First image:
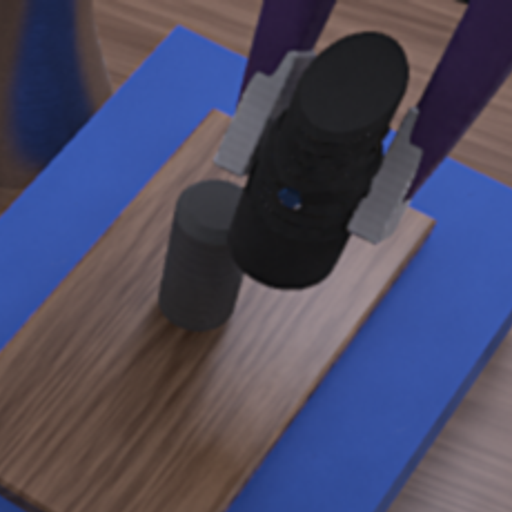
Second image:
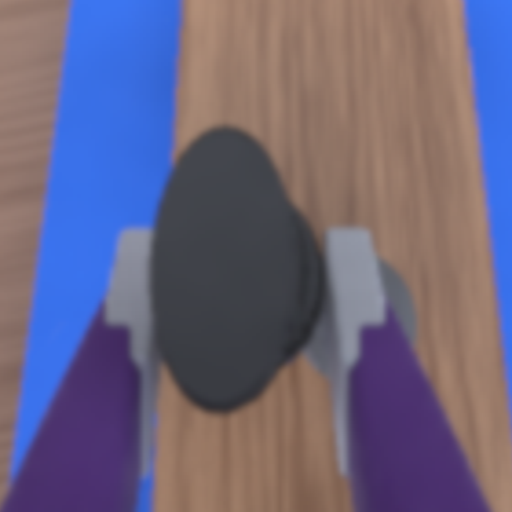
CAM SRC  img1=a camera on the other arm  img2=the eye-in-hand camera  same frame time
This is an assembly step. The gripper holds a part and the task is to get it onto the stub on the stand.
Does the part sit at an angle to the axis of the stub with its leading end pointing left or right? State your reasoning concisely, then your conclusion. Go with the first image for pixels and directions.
Leading end at (282, 244)
30 mm back along its center line: (330, 135)
If it were straight, that would be at (318, 126)
The difference has a component of 13.7 px right
At about 6.2 px/mm, that's 13.7 / 6.2 = 2.2 mm
Its rear end leans asin(2.2 / 30) = 4° that way, so its leading end points left
Final answer: left
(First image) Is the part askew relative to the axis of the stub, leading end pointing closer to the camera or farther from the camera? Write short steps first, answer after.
Leading end at (282, 244)
30 mm back along its center line: (330, 135)
If it were straight, that would be at (318, 126)
The difference has a component of 5.3 px closer to the camera
At about 4.51 px/mm, that's 5.3 / 4.51 = 1.2 mm
Its rear end leans asin(1.2 / 30) = 2° that way, so its leading end points farther from the camera
Final answer: farther
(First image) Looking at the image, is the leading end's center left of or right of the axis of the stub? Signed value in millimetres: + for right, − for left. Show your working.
Leading end at (282, 244), stub at (219, 204)
Gap along the axis ≈ 2.8 mm
Pushed straight on, it lands at (279, 254)
Its miss has a component of 71.6 px right
Scale that way ≈ 5.41 px/mm
Offset = 71.6 / 5.41 = 13.2 mm
Final answer: 13.2
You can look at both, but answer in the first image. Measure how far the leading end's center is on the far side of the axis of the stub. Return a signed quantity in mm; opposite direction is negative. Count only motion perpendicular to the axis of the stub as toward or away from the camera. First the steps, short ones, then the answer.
Leading end at (282, 244), stub at (219, 204)
Gap along the axis ≈ 2.8 mm
Pushed straight on, it lands at (279, 254)
Its miss has a component of 35.6 px closer to the camera
Scale that way ≈ 4.15 px/mm
Offset = 35.6 / 4.15 = 8.6 mm
Final answer: -8.6
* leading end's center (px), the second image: (252, 282)
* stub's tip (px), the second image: (361, 318)
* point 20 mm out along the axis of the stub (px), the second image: (377, 316)
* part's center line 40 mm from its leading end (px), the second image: (223, 259)
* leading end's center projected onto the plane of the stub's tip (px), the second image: (251, 283)
